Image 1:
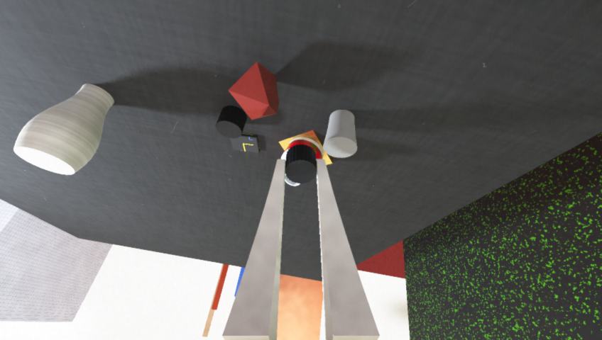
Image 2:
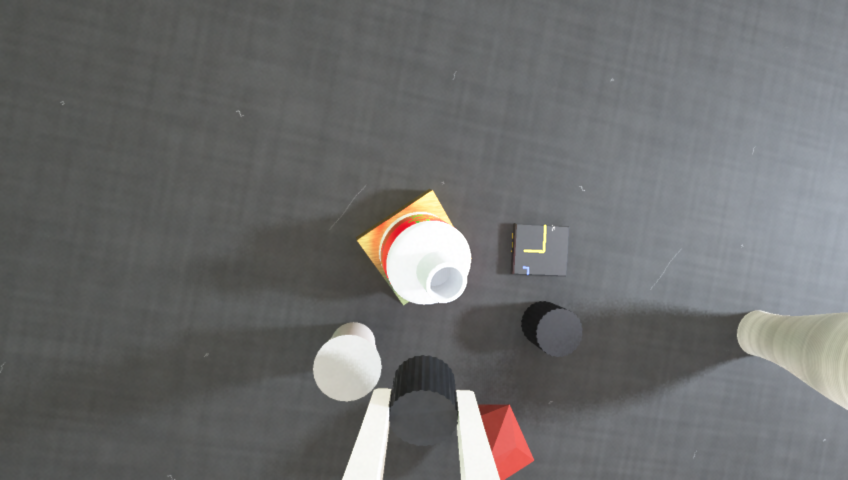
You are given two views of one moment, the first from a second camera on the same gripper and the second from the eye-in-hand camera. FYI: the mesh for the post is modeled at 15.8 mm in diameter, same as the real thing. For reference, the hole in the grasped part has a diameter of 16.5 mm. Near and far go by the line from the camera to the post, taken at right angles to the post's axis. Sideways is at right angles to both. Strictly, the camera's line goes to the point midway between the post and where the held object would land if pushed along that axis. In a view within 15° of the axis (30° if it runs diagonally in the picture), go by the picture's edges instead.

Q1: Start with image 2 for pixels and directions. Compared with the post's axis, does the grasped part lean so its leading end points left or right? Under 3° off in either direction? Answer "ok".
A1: right

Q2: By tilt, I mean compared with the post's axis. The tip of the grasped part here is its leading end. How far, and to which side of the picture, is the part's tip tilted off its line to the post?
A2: 16° to the right

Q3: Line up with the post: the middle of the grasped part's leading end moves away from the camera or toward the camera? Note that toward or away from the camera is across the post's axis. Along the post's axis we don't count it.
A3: toward
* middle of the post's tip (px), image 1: (292, 179)
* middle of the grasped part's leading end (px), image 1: (300, 156)
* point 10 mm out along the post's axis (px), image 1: (288, 187)
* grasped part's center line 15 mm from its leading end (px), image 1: (300, 169)
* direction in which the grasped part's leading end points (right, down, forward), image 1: [0.00, -0.66, 0.75]
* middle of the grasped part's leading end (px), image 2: (424, 381)
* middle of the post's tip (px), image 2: (446, 283)
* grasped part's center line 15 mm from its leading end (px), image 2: (423, 412)
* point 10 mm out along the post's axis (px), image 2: (457, 294)
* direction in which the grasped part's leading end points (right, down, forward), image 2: [0.02, -0.31, 0.95]
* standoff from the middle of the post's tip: 7.5 mm
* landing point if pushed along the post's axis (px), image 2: (418, 368)
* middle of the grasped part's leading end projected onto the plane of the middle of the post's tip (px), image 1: (303, 150)

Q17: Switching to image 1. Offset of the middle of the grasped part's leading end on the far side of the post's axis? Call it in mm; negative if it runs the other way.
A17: -35.8
